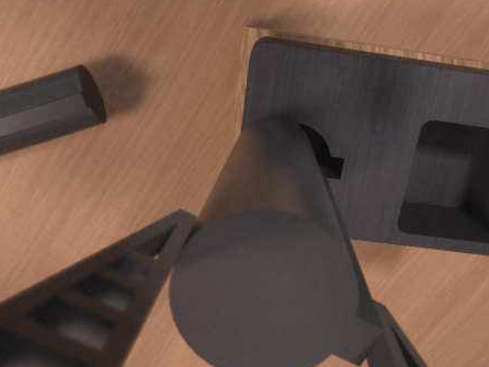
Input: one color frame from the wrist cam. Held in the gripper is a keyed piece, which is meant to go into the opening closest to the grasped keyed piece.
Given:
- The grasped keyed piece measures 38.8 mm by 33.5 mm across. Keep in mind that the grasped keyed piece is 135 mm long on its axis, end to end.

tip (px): (273, 155)
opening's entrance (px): (291, 162)
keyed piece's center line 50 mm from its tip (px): (271, 183)
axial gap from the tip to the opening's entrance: 2.4 mm
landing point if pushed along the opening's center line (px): (273, 153)

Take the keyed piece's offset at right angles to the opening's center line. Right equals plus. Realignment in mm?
7.4 mm

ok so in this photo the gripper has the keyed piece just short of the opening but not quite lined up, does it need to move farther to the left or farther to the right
farther to the right

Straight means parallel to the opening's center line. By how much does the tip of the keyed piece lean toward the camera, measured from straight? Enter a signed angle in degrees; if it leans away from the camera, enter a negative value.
-4°

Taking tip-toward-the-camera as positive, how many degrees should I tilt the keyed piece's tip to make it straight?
4 degrees

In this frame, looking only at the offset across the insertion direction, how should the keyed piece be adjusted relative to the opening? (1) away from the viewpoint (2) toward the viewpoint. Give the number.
1

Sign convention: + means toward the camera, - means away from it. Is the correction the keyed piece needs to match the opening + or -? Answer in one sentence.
The correction is -.

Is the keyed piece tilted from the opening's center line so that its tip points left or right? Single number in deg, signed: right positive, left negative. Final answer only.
1

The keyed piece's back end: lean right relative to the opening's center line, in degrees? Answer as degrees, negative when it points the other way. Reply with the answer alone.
-1

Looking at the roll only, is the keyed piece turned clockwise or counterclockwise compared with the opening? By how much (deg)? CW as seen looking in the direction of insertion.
clockwise, 19°
